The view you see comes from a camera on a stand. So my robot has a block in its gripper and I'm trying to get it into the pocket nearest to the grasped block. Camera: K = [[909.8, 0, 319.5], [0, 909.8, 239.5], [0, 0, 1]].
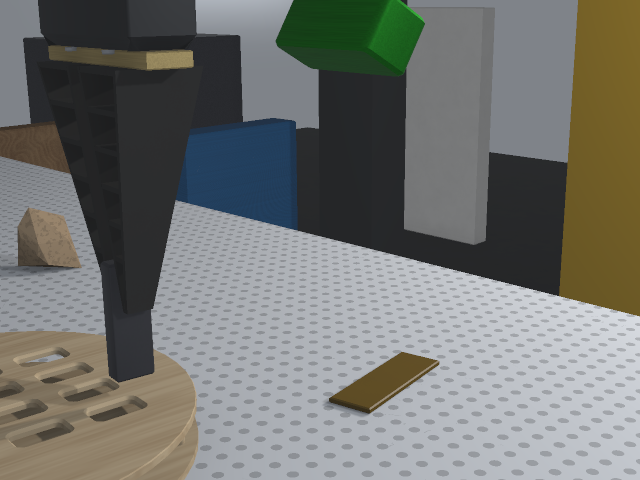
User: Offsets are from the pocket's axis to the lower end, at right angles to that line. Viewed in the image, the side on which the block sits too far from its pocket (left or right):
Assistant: Right

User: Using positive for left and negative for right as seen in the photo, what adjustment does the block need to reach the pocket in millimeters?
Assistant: +7.4 mm

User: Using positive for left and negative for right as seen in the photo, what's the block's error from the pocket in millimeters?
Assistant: -7.4 mm

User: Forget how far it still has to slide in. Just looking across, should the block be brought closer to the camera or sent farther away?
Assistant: closer
